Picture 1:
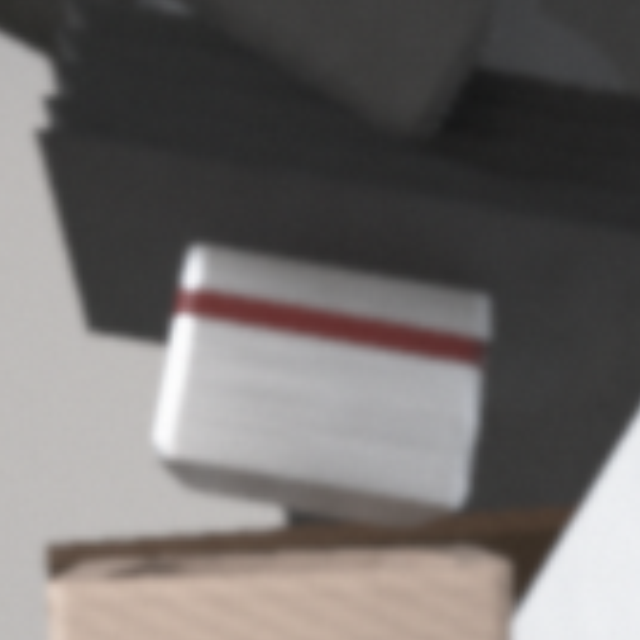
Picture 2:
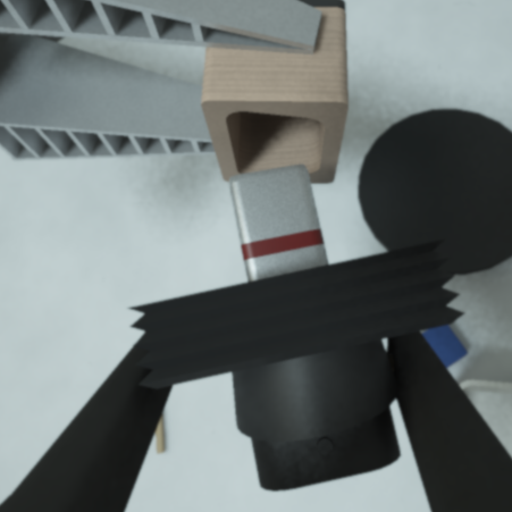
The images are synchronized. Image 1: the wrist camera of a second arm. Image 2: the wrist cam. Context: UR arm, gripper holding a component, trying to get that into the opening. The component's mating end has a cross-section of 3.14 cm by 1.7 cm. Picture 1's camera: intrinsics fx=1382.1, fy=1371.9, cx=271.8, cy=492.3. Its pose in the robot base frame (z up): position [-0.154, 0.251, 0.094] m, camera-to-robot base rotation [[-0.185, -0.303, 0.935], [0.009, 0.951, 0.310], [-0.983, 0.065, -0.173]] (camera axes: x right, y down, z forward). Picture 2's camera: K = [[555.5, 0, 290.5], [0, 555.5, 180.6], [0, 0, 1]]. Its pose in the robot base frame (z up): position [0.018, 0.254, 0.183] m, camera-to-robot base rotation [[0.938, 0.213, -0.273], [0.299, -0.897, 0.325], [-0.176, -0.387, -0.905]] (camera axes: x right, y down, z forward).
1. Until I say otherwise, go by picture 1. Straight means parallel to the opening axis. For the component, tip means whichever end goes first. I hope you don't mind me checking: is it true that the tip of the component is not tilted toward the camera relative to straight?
No

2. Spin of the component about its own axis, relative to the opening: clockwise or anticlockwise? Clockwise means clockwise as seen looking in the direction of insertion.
anticlockwise

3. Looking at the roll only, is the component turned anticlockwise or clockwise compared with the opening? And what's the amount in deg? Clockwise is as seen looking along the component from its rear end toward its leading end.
2 degrees anticlockwise

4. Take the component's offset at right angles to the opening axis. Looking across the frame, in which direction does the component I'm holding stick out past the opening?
To the right.

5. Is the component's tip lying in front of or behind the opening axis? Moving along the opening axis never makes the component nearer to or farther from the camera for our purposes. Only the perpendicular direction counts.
in front

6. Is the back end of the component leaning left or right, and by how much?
Right, 12°

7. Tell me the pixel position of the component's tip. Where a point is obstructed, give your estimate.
[301, 496]

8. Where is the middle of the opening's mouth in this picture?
[279, 563]

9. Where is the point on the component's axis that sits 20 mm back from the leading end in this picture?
[332, 314]

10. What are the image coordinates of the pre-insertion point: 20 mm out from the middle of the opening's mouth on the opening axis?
[271, 372]

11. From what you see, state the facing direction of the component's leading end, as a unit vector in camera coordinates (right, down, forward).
[-0.17, 0.97, -0.20]

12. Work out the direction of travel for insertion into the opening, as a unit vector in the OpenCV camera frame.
[0.04, 1.00, 0.03]

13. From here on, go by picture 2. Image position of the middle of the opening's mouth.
[277, 148]

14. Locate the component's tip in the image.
[270, 180]

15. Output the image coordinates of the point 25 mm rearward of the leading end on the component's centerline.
[293, 287]

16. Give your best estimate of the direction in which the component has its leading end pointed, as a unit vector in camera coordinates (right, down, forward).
[-0.21, -0.96, 0.17]

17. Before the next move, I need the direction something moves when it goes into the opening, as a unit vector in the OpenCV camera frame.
[0.01, -0.93, 0.37]

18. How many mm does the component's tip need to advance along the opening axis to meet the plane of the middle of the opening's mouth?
7.0 mm

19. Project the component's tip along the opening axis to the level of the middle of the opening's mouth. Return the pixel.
[271, 153]

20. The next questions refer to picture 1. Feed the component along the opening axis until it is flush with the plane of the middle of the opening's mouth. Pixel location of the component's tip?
[304, 563]
